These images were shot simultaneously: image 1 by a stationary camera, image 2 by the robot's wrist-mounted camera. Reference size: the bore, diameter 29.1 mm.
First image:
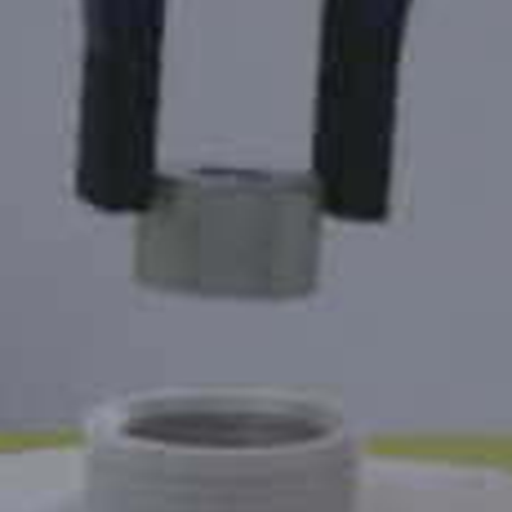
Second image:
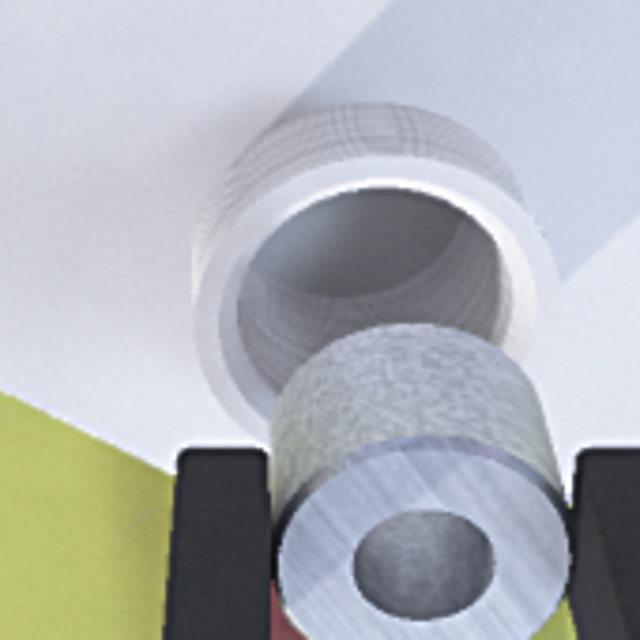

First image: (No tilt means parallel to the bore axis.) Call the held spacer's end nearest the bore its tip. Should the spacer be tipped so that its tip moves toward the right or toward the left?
Its tip should move toward the right.

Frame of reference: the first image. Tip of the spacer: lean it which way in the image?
Right

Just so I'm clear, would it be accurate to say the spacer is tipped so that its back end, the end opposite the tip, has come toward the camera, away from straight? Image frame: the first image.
No

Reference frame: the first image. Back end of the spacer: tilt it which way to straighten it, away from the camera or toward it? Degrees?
Toward the camera, 3°

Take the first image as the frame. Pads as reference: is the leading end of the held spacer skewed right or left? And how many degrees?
0 degrees
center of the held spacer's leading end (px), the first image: (225, 285)
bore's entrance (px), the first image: (223, 420)
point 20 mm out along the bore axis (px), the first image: (226, 278)
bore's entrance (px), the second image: (378, 320)
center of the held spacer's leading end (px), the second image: (407, 439)
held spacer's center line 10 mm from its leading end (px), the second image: (417, 518)
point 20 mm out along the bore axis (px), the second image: (407, 445)
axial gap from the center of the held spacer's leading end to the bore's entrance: 19.2 mm
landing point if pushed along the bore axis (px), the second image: (379, 320)
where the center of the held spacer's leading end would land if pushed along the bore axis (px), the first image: (223, 420)

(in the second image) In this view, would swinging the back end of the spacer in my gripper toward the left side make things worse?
Yes

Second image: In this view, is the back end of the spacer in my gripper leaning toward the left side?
Yes
